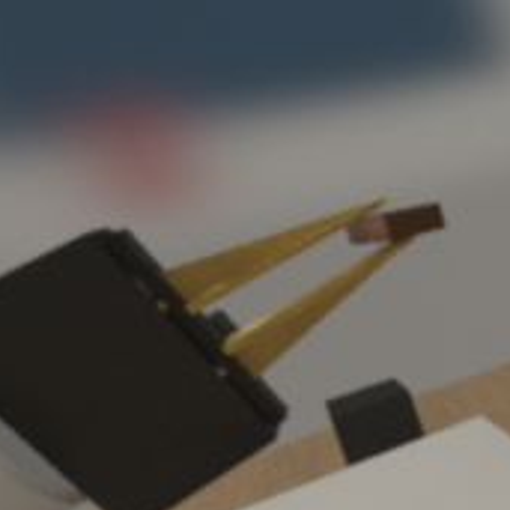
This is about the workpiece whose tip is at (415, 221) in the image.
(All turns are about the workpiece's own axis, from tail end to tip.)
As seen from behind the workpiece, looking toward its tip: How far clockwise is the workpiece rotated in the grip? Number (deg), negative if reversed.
-19

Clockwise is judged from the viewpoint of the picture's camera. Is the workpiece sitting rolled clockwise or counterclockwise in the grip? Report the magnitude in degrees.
clockwise, 19°

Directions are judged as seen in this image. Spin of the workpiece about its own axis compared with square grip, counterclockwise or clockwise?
clockwise
